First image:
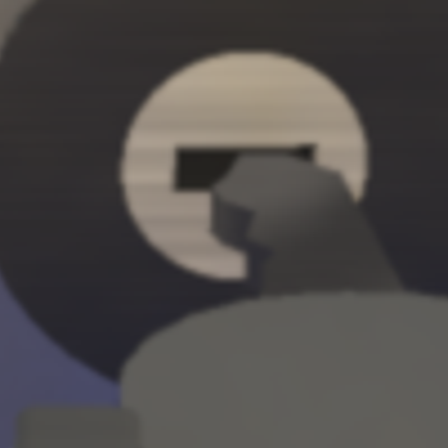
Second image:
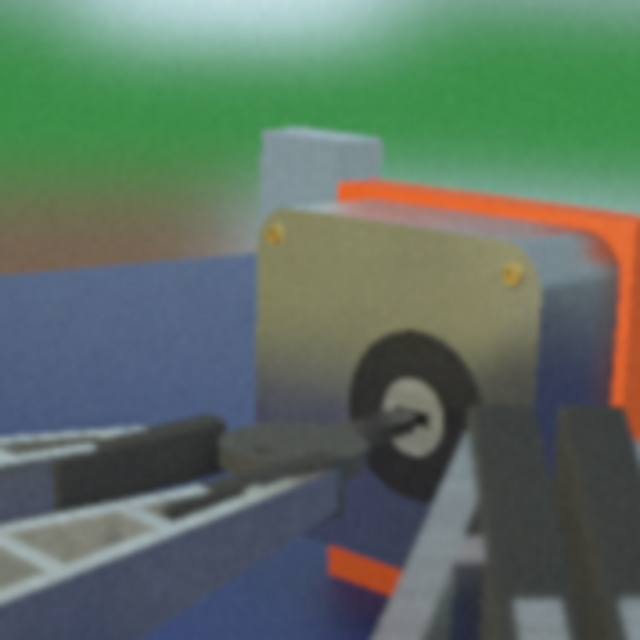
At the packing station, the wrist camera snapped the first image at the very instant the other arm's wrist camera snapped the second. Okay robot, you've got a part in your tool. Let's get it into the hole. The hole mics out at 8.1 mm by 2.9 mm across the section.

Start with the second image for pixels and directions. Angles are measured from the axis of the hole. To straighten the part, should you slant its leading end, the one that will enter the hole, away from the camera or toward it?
toward

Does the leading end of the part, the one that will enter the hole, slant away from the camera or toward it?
away

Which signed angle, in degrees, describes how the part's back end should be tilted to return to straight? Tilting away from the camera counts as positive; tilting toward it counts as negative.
+4°

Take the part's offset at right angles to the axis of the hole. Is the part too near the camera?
Yes

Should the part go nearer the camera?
No
